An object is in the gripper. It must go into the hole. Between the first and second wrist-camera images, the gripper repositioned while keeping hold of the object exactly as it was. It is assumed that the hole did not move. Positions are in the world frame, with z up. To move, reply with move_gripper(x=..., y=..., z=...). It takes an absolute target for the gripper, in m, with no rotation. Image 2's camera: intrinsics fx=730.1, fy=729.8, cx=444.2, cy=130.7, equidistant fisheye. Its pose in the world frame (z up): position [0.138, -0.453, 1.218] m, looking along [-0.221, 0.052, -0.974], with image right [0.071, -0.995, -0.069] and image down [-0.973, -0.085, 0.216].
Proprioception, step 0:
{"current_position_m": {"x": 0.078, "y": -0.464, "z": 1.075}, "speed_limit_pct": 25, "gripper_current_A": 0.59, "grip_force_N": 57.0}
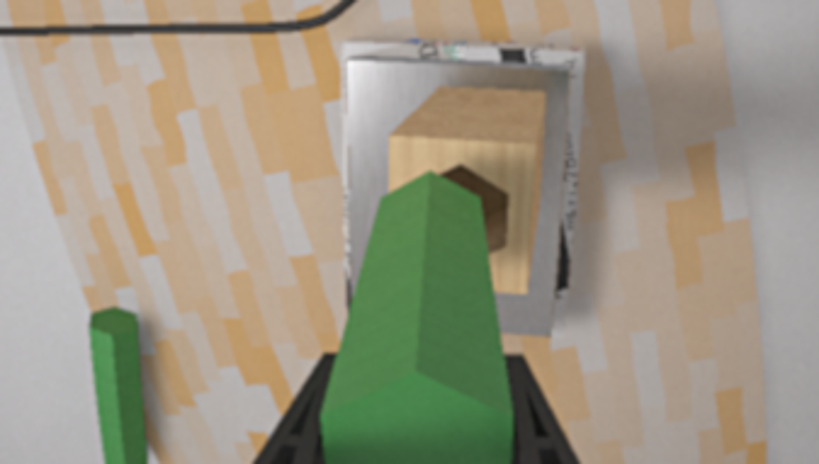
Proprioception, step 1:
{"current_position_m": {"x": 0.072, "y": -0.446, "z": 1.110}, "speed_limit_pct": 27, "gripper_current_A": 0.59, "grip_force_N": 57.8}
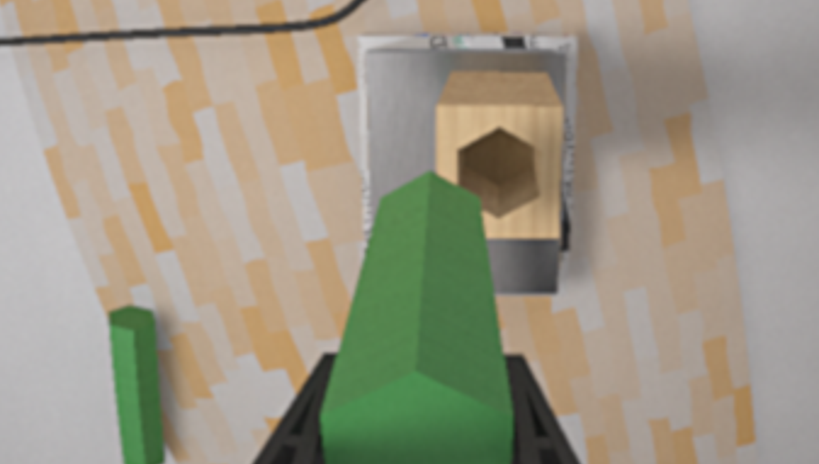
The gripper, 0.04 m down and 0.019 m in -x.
move_gripper(x=0.053, y=-0.446, z=1.070)

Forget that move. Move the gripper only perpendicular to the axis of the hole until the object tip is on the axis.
move_gripper(x=0.075, y=-0.463, z=1.110)
